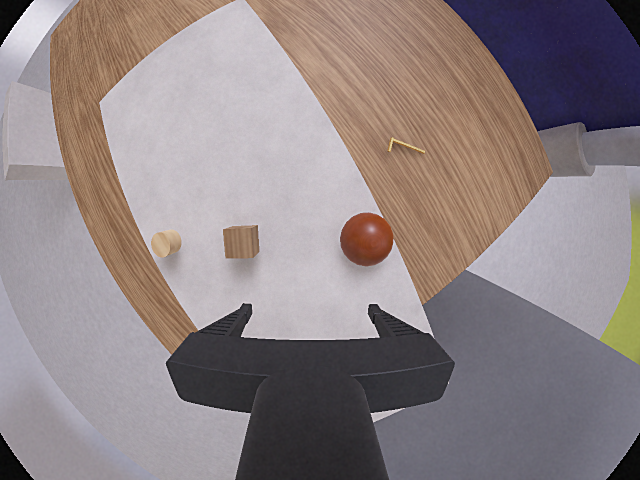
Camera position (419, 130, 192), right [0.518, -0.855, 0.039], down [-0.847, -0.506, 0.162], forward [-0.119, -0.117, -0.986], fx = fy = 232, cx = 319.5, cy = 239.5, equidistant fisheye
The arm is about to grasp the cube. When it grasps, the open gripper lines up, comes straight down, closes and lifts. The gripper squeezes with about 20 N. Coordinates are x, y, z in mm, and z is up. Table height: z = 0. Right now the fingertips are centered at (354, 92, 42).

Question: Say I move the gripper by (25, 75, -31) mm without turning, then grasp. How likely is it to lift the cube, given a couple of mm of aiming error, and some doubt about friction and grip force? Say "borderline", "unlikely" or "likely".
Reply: borderline

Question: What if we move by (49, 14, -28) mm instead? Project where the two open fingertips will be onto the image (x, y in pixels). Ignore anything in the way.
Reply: (273, 236) and (379, 237)

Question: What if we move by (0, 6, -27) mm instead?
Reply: (253, 291) and (354, 292)

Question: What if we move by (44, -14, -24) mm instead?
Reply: (300, 260) and (404, 260)

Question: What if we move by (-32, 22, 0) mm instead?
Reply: (211, 323) and (319, 329)

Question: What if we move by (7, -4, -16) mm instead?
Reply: (264, 296) and (371, 296)

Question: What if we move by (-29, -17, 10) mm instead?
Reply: (254, 353) and (367, 353)

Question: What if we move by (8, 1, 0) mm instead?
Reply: (255, 299) and (372, 299)
